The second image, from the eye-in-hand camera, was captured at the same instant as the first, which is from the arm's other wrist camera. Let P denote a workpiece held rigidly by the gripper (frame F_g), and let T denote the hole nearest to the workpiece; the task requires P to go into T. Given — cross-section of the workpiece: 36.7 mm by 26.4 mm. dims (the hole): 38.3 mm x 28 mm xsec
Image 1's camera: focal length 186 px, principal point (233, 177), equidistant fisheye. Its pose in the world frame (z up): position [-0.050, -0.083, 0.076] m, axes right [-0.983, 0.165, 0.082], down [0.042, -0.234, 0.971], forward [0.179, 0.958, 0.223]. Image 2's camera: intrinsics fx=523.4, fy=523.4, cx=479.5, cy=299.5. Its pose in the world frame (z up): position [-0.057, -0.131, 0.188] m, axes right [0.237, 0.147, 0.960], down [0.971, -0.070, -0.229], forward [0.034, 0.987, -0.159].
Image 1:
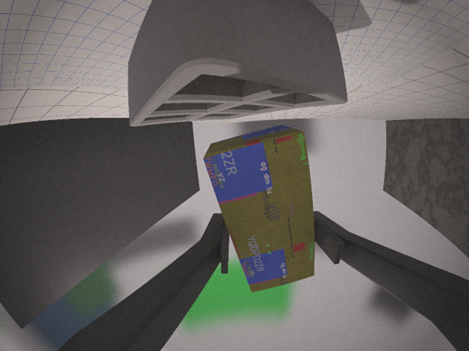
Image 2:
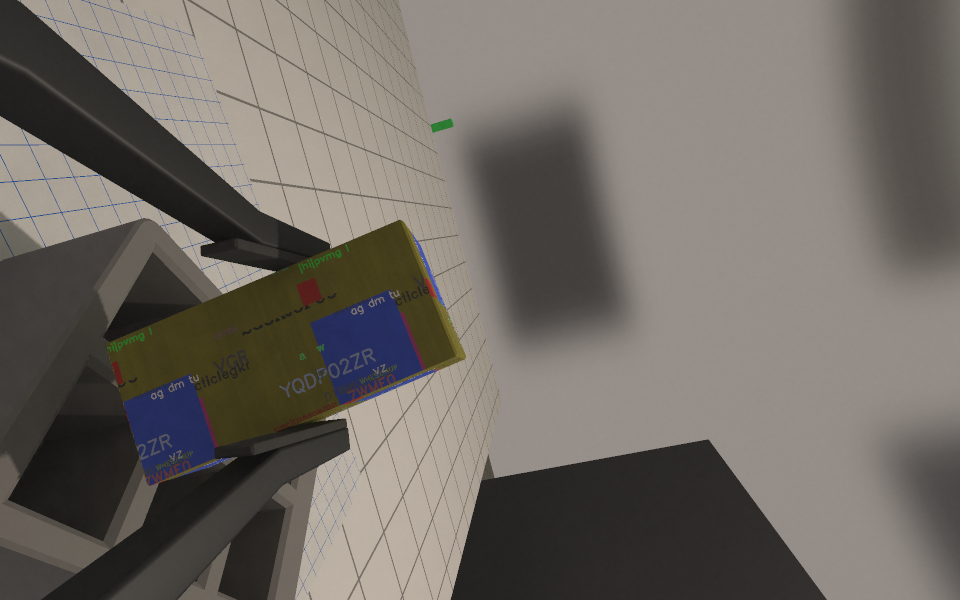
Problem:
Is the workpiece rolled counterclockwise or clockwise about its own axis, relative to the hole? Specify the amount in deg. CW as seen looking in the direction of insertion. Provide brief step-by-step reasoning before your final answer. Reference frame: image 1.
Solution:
Across its tip, its midline runs from (208, 148) to (290, 127)
Matched to the hole, that would run from (214, 151) to (276, 126)
So it's rolled about 37° counterclockwise
Answer: 37 deg counterclockwise
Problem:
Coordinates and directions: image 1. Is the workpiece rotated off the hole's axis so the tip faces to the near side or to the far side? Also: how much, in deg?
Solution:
8 deg to the near side
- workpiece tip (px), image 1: (249, 137)
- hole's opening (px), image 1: (229, 91)
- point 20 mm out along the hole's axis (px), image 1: (233, 139)
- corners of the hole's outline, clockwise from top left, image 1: (172, 99), (204, 76), (285, 90), (242, 100)
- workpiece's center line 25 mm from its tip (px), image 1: (262, 191)
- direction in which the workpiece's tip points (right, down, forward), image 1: [-0.26, -0.90, -0.34]
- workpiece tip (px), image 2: (160, 410)
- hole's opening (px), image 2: (100, 449)
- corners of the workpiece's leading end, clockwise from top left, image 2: (105, 347), (170, 351), (207, 465), (147, 484)
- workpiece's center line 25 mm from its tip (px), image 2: (246, 374)
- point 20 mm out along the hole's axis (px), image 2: (164, 435)
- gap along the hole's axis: 19.4 mm
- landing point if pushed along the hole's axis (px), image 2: (99, 424)
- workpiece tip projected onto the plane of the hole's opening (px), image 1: (245, 91)
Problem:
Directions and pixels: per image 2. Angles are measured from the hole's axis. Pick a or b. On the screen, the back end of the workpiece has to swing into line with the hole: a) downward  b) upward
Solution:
a
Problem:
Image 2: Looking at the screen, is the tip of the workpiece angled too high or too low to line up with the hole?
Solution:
Too low
